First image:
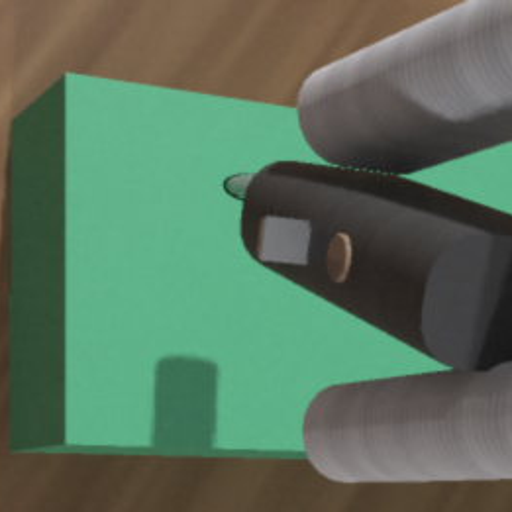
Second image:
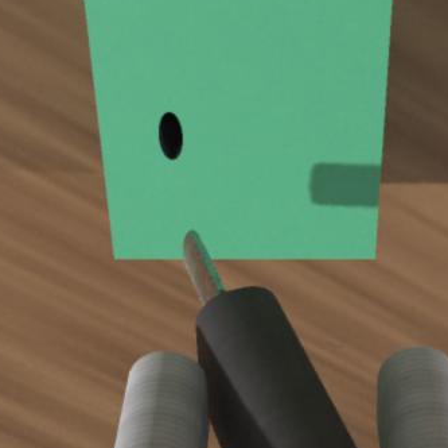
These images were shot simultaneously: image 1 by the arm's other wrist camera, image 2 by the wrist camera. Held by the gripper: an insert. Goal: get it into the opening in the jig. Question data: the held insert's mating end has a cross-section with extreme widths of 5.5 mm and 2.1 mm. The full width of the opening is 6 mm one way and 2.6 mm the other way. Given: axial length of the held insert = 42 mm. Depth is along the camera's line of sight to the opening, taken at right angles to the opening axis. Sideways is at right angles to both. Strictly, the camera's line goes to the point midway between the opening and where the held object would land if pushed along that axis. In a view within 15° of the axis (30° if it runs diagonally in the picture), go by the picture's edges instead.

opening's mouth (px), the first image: [255, 188]
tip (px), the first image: [258, 187]
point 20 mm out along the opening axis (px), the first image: [360, 139]
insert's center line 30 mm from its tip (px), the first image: [436, 265]
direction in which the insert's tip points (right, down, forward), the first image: [-0.47, -0.34, 0.81]
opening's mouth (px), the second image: [170, 136]
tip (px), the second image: [192, 250]
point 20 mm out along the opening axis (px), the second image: [151, 251]
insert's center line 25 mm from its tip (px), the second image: [276, 433]
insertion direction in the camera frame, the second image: [0.00, -0.57, 0.82]
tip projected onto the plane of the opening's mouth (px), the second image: [200, 177]
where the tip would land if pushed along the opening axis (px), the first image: [197, 216]
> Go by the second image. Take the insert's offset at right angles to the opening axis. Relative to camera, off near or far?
Far
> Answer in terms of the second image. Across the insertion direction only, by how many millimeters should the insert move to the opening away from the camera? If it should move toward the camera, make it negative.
-5 mm
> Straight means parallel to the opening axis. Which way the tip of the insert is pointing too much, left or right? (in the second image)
It points too much to the left.
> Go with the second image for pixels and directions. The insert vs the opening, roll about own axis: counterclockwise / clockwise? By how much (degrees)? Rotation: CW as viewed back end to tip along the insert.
0°
